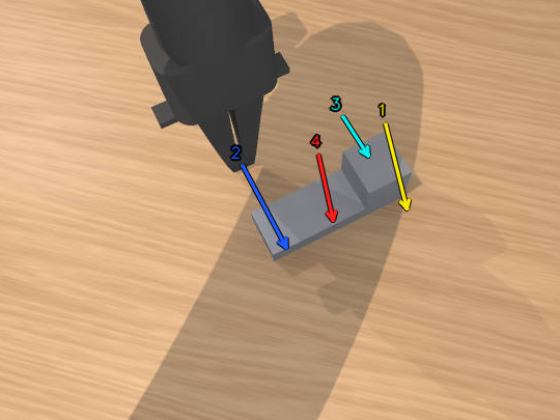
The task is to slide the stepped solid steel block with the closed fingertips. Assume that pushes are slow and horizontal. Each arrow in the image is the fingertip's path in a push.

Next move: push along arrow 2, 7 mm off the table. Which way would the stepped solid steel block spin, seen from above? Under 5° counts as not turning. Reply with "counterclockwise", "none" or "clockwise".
counterclockwise
